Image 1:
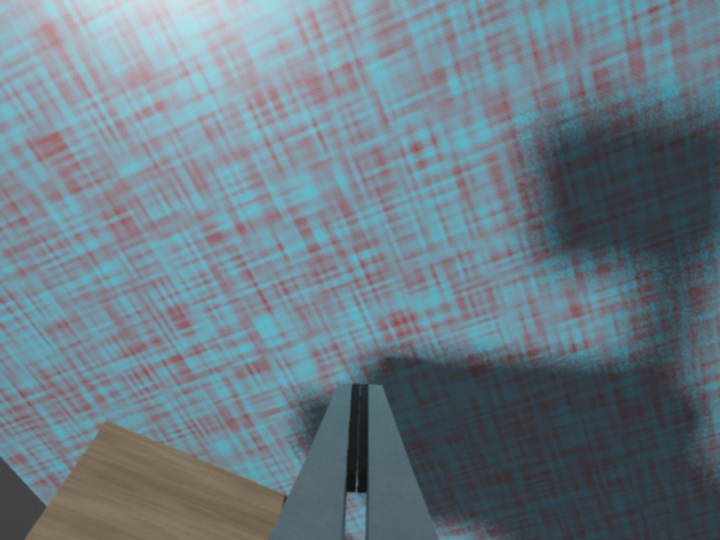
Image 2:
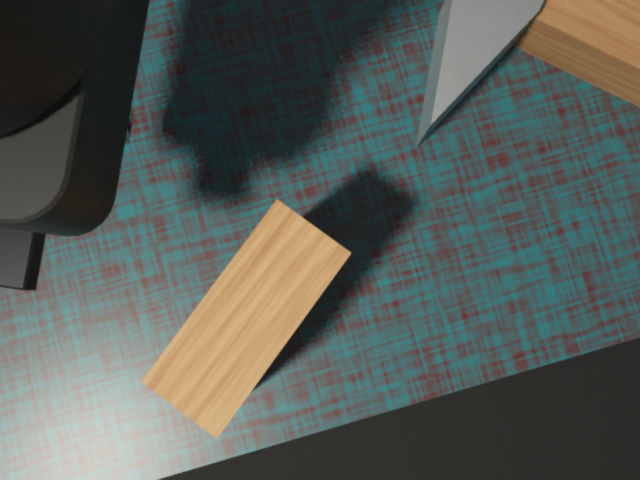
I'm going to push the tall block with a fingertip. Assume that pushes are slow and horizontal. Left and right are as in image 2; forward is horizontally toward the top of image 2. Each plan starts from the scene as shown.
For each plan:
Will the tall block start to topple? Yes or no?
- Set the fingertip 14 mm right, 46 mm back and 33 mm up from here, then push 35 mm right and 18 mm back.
Yes
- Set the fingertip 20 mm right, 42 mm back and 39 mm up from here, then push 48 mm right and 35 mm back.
Yes
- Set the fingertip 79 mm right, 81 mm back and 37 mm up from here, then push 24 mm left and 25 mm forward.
Yes
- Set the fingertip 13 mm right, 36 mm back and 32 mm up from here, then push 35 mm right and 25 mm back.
Yes
